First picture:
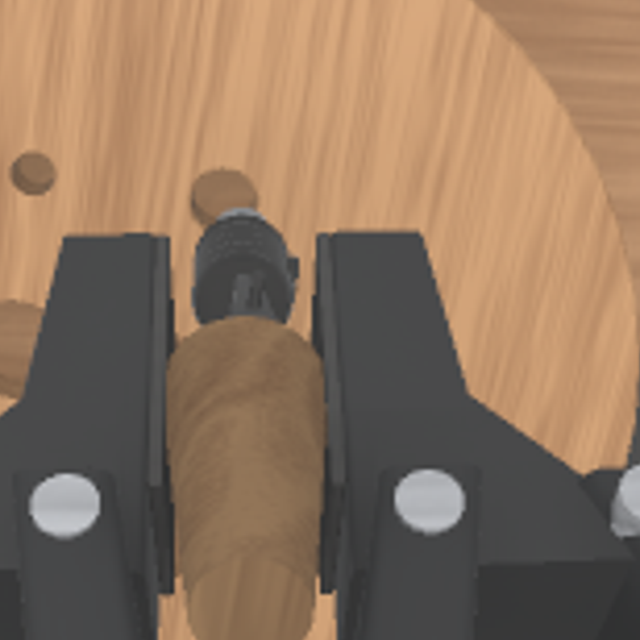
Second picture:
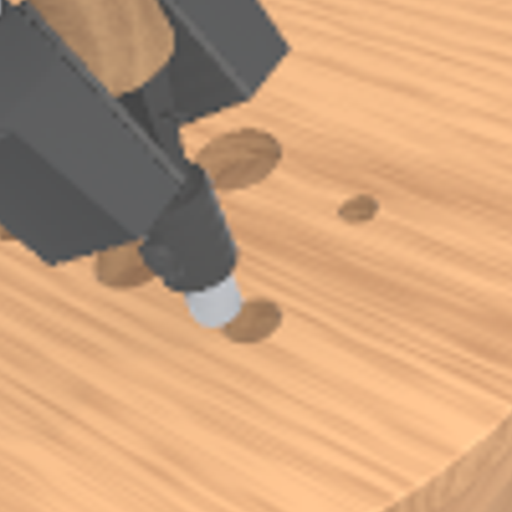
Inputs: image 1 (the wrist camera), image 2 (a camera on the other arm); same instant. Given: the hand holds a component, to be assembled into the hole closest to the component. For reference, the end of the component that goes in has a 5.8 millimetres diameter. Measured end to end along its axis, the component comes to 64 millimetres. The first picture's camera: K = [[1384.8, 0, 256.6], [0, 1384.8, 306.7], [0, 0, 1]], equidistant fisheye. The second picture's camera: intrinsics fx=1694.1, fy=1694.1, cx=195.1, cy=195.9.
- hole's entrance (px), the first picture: (223, 202)
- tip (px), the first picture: (240, 234)
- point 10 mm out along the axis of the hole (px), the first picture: (221, 232)
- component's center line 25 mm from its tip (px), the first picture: (243, 335)
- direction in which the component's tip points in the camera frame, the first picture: [-0.02, -0.38, 0.92]
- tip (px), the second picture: (217, 307)
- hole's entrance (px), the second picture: (251, 319)
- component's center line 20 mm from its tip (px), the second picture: (162, 175)
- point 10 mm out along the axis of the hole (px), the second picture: (228, 256)
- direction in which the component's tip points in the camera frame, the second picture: [0.29, 0.71, 0.64]
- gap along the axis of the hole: 2.7 mm
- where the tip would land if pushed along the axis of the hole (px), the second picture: (224, 324)
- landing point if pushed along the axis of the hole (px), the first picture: (241, 225)

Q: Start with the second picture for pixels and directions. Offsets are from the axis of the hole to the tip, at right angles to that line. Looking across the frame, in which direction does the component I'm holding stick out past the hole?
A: To the left.

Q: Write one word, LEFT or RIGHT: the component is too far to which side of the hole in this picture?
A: LEFT
